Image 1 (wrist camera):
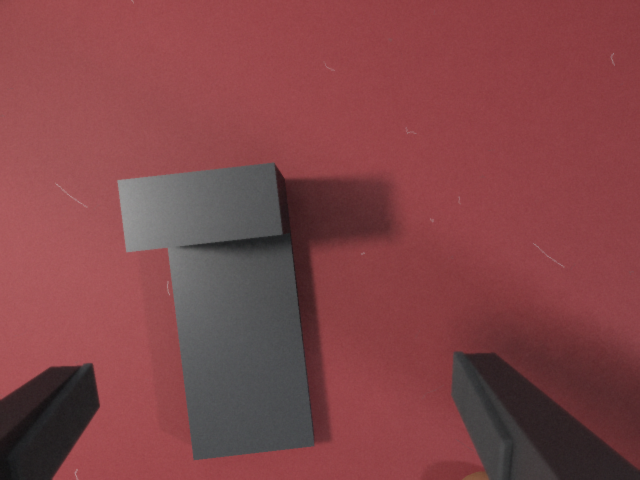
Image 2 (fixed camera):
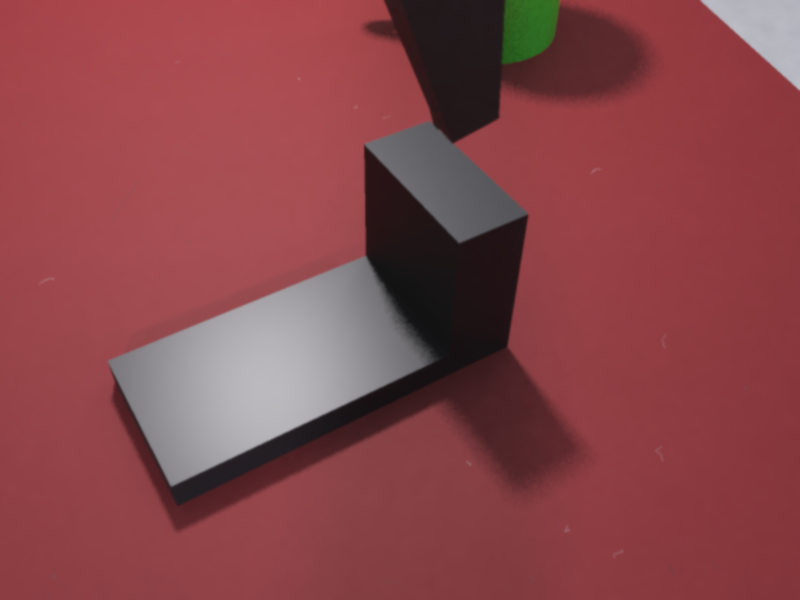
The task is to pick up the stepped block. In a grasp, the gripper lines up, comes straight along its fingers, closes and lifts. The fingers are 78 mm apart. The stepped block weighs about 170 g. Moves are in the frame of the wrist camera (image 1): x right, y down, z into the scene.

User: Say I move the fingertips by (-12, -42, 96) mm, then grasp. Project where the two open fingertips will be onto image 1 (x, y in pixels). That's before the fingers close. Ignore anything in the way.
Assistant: (169, 214) and (361, 208)

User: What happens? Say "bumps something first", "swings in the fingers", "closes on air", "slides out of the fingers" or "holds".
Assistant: bumps something first
